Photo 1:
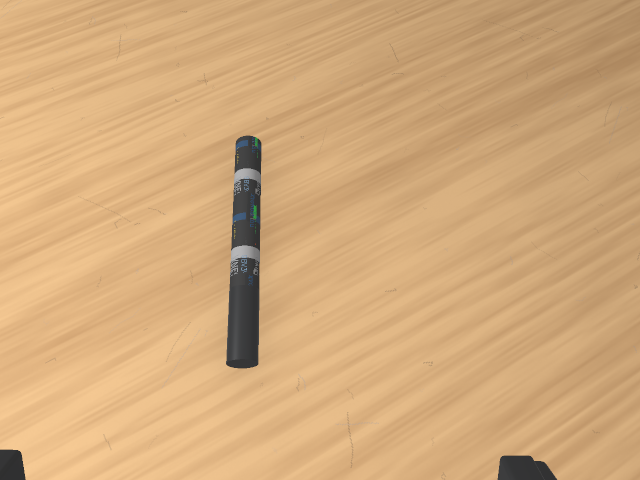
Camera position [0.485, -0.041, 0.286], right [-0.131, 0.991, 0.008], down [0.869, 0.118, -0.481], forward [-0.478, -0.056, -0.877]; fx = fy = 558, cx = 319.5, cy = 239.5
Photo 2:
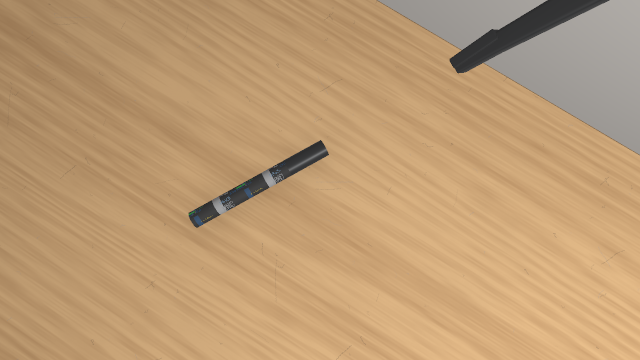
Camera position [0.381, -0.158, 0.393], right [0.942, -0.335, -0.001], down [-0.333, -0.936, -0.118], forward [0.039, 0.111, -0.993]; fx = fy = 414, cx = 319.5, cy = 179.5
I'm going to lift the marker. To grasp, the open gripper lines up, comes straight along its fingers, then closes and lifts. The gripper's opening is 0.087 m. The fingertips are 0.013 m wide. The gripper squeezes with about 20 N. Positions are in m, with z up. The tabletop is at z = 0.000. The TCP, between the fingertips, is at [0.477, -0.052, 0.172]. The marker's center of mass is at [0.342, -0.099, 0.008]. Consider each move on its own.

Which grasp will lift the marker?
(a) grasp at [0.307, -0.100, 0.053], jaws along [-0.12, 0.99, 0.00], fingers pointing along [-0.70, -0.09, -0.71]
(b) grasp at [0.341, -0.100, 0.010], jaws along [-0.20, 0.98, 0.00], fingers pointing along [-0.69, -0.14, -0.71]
(b)

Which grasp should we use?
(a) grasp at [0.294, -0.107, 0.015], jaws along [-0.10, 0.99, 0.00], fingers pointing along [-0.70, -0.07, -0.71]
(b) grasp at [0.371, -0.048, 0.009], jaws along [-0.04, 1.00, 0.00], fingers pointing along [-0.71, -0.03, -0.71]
(a)

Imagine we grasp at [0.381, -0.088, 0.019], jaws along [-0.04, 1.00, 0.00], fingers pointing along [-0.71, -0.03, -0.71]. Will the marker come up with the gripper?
No.

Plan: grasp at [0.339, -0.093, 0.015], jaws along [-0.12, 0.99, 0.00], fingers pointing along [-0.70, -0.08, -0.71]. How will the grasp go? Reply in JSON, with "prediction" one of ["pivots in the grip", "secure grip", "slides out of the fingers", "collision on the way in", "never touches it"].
{"prediction": "secure grip"}

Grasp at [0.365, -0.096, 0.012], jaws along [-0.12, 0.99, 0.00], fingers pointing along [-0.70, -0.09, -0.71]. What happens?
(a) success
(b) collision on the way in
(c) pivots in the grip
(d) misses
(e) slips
a

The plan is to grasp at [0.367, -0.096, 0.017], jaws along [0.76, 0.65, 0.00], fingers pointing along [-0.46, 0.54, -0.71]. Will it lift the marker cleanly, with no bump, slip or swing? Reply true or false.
false

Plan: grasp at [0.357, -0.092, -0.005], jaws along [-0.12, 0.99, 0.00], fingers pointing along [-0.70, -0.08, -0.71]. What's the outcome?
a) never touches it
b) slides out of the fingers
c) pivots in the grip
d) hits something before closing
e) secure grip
d

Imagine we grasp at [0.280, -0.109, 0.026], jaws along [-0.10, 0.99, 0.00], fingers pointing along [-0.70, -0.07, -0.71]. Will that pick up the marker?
No.
